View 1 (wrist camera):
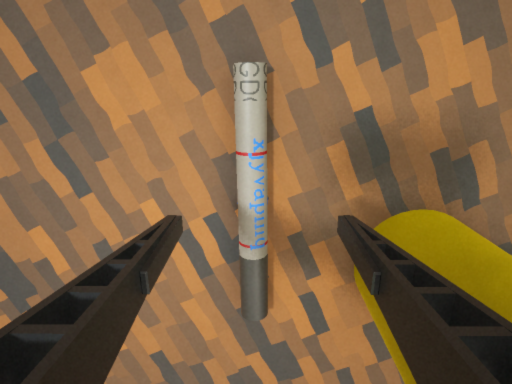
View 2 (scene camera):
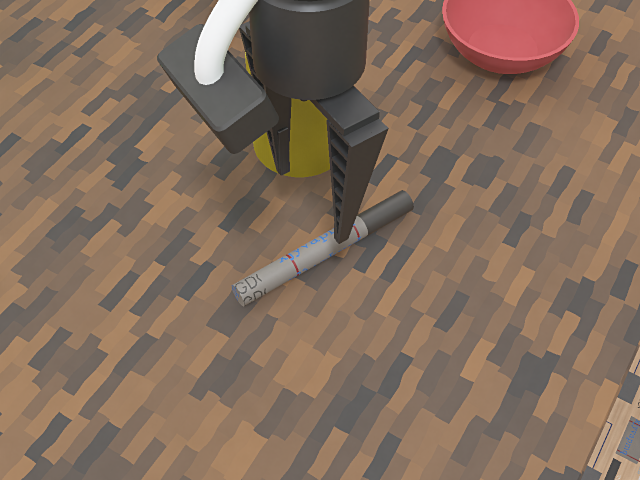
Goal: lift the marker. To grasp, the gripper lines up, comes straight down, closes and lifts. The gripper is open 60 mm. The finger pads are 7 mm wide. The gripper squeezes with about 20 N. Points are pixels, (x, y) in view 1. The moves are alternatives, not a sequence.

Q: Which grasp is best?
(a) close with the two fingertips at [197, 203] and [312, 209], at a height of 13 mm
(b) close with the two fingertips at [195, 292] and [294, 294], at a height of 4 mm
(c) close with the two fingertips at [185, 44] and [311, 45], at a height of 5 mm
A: (b)

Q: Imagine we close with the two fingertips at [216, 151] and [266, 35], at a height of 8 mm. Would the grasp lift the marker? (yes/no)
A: no

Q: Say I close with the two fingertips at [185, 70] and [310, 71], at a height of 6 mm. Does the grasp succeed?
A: Yes

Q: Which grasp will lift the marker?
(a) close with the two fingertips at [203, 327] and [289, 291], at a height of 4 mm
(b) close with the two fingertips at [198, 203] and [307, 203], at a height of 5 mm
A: (b)

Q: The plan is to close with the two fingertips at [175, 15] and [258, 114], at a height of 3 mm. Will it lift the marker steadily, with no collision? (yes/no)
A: no
